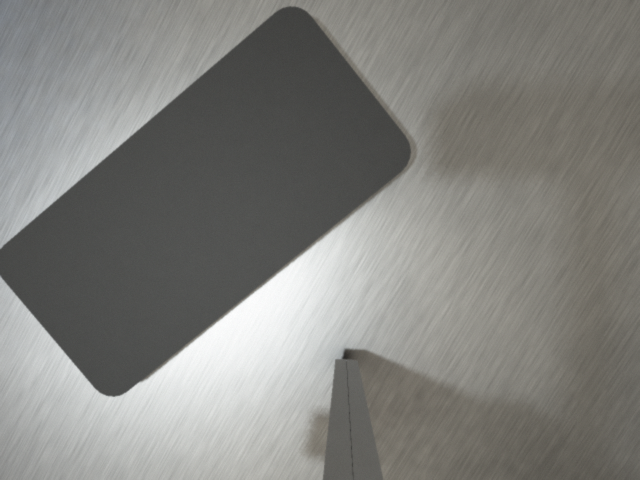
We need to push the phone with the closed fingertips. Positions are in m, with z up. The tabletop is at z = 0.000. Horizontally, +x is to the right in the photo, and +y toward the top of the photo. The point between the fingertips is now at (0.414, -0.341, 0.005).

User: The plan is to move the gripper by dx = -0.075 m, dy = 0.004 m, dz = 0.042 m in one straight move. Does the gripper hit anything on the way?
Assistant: No
